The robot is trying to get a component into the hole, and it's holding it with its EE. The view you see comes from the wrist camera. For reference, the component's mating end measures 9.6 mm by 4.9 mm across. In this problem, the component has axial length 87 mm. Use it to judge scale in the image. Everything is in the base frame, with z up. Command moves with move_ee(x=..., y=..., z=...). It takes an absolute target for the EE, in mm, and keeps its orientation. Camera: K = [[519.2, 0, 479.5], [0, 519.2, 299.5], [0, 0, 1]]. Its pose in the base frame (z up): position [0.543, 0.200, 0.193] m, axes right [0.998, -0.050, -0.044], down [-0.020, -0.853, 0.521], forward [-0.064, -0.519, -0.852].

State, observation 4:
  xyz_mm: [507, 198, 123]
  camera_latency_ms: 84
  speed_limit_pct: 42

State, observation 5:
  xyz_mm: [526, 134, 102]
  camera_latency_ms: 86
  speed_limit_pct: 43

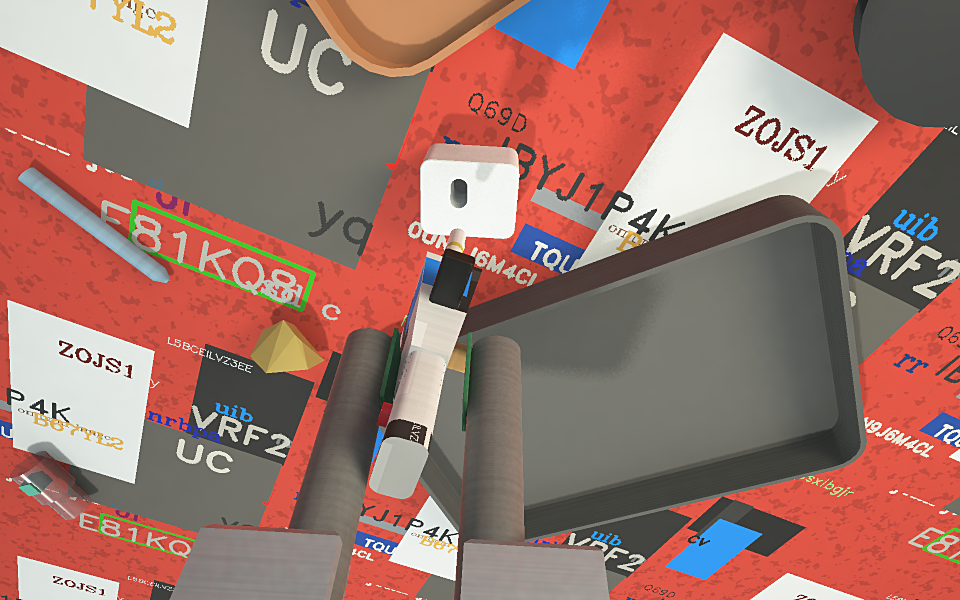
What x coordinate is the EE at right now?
526
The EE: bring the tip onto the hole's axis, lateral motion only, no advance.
move_ee(x=525, y=139, z=102)
